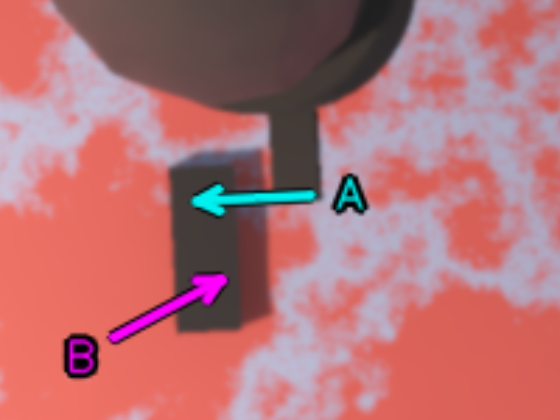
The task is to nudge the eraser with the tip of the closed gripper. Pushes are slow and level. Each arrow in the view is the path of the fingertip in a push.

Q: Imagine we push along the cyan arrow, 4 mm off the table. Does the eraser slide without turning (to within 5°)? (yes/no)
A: no
